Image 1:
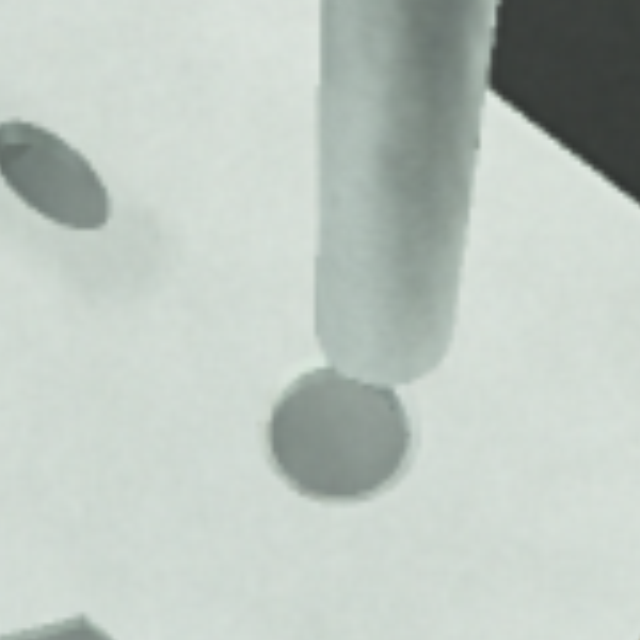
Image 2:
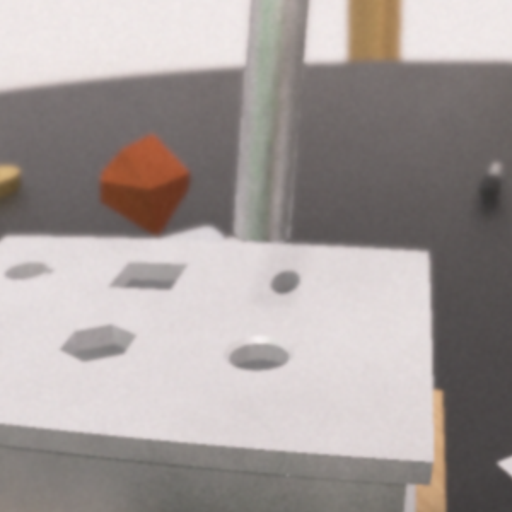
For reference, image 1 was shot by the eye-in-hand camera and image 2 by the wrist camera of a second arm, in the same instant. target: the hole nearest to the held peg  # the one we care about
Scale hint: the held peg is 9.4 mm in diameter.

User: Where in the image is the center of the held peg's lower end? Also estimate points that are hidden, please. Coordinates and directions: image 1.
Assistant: (384, 329)
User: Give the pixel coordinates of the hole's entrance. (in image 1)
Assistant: (339, 427)
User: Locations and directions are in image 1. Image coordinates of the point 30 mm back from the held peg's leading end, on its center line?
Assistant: (402, 85)
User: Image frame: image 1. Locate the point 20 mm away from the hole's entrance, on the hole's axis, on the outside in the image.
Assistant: (359, 345)
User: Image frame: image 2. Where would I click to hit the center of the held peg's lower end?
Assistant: (261, 237)
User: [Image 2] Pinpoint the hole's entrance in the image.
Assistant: (258, 352)
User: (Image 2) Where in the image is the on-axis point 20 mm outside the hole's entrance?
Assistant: (255, 249)
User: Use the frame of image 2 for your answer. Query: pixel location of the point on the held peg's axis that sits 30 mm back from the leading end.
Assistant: (275, 57)
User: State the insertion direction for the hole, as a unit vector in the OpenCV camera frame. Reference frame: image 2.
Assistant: [0.00, 0.87, 0.49]
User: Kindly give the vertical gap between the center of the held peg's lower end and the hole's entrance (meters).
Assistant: 0.0226 m
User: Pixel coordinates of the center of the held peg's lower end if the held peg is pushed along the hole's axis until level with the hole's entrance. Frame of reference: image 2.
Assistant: (264, 355)
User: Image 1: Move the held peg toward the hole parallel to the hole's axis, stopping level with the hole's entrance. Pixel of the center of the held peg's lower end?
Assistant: (359, 423)
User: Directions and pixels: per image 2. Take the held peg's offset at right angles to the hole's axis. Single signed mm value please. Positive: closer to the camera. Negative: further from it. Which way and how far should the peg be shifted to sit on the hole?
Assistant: -1.2
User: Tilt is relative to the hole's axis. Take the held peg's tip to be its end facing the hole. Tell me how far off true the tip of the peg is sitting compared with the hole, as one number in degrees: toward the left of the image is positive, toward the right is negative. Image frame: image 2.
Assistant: 5°
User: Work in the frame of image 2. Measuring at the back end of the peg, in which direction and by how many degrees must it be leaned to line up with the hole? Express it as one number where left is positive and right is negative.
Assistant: +5°
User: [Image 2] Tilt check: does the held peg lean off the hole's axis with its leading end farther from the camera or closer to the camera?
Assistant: closer
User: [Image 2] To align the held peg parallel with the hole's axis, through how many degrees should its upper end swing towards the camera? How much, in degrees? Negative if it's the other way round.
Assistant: 6
